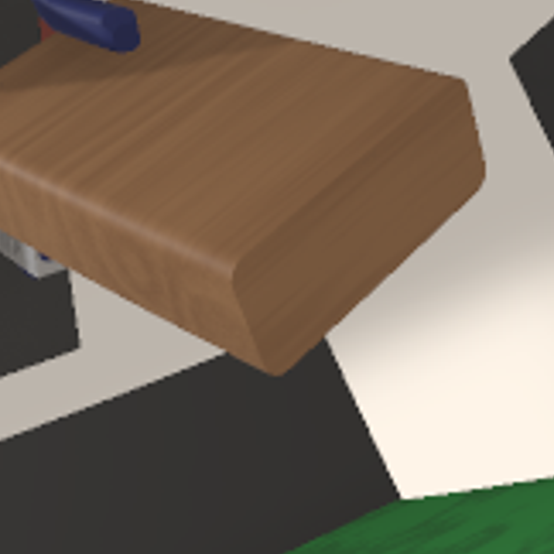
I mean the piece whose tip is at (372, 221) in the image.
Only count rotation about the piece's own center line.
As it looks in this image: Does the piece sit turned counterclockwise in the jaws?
Yes
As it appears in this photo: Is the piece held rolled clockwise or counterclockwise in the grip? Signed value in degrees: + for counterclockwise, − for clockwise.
18
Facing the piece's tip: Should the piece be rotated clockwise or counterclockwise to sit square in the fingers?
Clockwise
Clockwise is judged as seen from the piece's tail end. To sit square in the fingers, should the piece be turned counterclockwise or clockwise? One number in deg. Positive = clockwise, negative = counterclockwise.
-18
